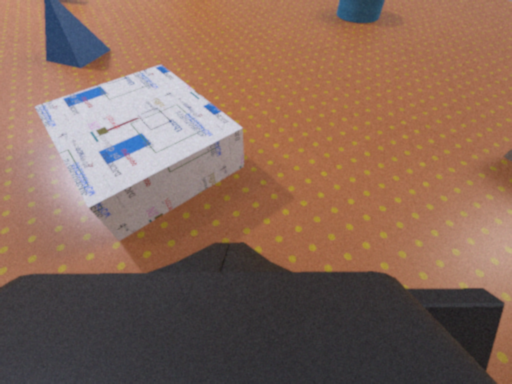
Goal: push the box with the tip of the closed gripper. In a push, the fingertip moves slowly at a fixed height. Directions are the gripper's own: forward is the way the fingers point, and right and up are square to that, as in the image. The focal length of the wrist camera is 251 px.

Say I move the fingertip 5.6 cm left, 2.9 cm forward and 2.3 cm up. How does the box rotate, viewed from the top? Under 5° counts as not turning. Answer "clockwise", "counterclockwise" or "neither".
clockwise

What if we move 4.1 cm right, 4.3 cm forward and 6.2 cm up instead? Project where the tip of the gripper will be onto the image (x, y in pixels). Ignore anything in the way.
[313, 99]
